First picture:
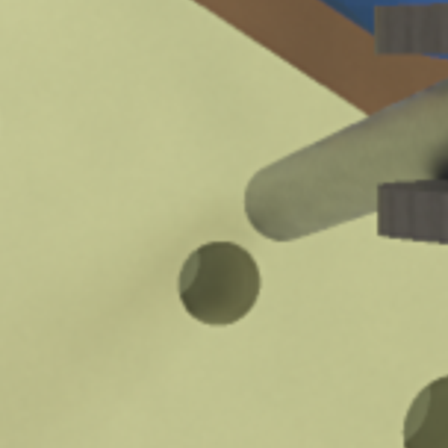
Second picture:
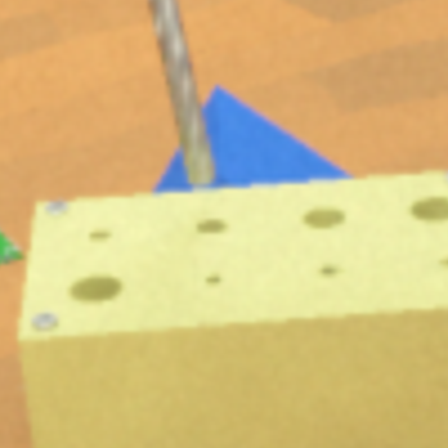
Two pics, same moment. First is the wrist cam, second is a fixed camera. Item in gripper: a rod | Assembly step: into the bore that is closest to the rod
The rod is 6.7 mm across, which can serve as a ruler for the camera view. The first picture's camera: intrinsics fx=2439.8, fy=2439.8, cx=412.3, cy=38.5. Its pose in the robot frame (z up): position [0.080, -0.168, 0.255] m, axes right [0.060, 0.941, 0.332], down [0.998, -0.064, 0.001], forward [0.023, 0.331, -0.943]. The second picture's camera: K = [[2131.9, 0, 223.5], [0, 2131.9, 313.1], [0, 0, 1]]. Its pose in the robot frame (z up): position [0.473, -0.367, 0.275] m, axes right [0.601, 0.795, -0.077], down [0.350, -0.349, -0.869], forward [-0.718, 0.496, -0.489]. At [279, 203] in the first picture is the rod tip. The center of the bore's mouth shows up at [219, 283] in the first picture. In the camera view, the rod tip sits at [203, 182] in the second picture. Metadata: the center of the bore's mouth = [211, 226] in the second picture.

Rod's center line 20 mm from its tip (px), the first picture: [339, 178]
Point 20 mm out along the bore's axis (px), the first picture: [284, 307]
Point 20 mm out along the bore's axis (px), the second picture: [204, 149]
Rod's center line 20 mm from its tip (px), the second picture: [185, 103]
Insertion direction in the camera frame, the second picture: [0.08, 0.87, 0.49]
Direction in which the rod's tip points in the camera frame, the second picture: [0.20, 0.90, 0.38]
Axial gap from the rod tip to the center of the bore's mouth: 7.6 mm
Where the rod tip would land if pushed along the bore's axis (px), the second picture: [206, 211]
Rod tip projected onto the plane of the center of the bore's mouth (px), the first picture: [255, 197]
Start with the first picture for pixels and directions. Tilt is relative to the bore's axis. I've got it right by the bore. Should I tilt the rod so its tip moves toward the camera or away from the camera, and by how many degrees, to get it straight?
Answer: Tip toward the camera, 5°
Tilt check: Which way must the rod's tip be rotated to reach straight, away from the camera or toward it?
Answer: The tip must be rotated 5° toward the camera.
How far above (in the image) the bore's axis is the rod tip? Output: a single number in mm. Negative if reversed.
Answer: 8.1
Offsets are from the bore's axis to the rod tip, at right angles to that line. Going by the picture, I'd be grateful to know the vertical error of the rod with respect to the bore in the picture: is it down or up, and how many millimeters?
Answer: Up, 8.1 mm
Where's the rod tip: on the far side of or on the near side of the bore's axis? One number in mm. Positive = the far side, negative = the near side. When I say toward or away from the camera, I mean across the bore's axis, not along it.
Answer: 0.8
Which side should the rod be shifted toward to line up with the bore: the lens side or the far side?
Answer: the lens side
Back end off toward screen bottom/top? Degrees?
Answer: Toward screen top, 8°
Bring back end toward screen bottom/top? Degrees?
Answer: Toward screen bottom, 8°
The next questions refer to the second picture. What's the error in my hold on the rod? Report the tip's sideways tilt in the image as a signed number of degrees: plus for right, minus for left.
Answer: 7°
